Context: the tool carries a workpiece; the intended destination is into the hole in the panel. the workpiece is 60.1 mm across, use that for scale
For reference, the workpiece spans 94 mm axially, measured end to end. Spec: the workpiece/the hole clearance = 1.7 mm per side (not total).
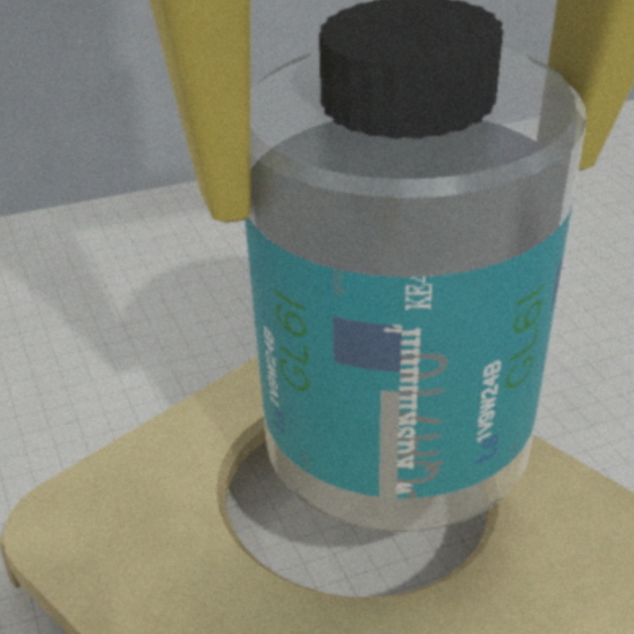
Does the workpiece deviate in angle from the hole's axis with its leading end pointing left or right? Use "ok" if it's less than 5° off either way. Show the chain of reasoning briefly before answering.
Leading end at x=396, y=437
50 mm back along its center line: x=402, y=254
If it were straight, that would be at x=417, y=251
The difference has a component of 15.3 px left
At about 5.14 px/mm, that's 15.3 / 5.14 = 3.0 mm
Its top leans asin(3.0 / 50) = 3° that way, so its leading end points right
=> ok
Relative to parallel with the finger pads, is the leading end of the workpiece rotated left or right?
right
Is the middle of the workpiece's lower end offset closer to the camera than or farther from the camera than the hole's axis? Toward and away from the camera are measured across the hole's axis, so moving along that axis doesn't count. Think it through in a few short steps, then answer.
Leading end at x=396, y=437, hole at x=356, y=485
Gap along the axis ≈ 14.2 mm
Pushed straight in, it lands at x=391, y=480
Its miss has a component of 8.4 px farther from the camera
Scale that way ≈ 2.97 px/mm
Offset = 8.4 / 2.97 = 2.8 mm
=> farther
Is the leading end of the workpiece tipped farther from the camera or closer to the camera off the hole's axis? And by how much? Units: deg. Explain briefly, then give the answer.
If it were straight, the workpiece would be seen about 47° from end-on
It's seen about 46° from end-on
Its top leans 47 - 46 = 1° closer to the camera, so its leading end points farther from the camera
=> farther, 1°
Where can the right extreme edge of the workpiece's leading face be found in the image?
x=520, y=444
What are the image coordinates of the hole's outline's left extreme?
x=227, y=471
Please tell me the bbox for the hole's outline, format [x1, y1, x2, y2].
[225, 399, 490, 590]
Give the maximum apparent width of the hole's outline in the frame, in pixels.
265 px
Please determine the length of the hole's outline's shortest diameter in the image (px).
190 px
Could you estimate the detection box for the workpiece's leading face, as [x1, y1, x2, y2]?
[276, 360, 519, 530]
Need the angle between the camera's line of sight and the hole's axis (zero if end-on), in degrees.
44°
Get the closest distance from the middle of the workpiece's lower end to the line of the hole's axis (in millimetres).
8.6 mm
